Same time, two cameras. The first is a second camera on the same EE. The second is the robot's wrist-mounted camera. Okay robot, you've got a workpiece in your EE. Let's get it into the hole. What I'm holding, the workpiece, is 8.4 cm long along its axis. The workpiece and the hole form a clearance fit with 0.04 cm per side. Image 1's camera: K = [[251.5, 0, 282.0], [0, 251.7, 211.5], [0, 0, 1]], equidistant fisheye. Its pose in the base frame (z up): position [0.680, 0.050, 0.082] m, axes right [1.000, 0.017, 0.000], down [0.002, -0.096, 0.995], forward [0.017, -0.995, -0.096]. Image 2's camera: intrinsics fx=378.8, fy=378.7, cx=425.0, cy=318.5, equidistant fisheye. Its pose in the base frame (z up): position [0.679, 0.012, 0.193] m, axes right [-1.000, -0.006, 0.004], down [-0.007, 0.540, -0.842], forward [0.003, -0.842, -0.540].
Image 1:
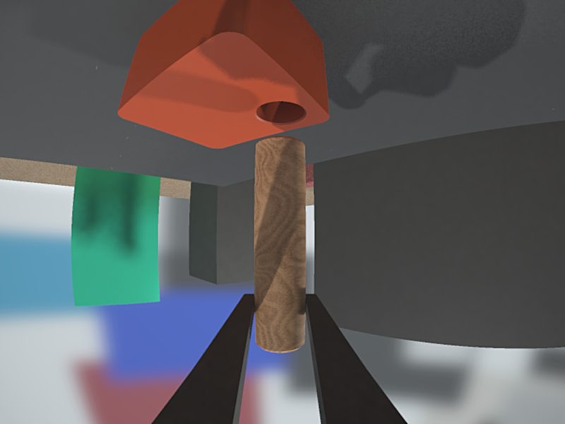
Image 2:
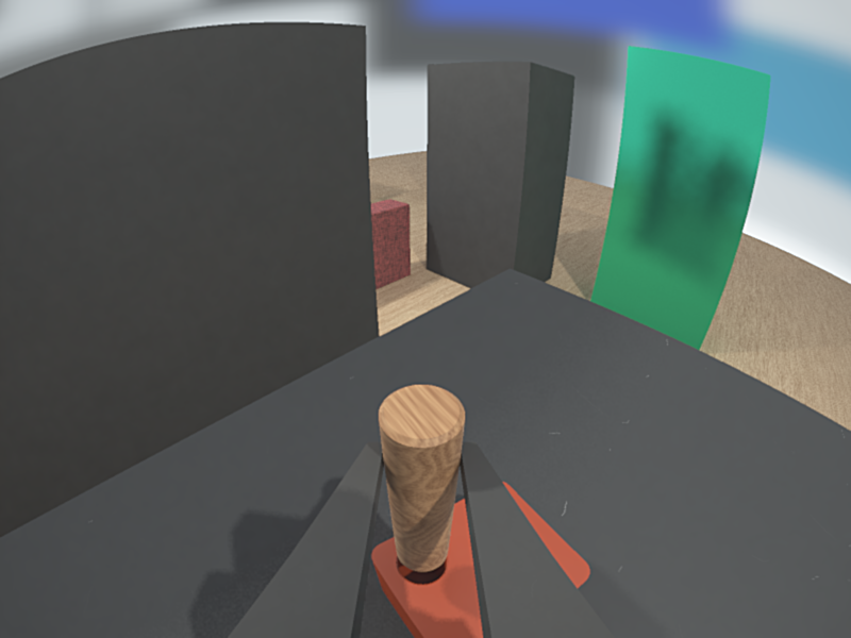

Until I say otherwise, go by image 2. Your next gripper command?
It's lined up and straight, so slide it straight in.
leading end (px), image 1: (280, 143)
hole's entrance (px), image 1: (280, 114)
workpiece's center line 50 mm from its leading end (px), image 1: (280, 264)
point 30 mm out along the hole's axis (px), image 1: (280, 180)
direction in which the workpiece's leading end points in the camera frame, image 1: [0.00, -1.00, 0.09]
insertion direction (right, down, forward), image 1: [0.00, -1.00, 0.10]
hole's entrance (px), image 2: (422, 562)
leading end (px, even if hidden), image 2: (422, 549)
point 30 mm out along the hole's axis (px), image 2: (422, 534)
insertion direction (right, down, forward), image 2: [0.00, 0.84, 0.54]
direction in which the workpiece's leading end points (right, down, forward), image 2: [-0.01, 0.84, 0.53]
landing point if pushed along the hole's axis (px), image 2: (422, 561)
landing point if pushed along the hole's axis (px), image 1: (280, 114)
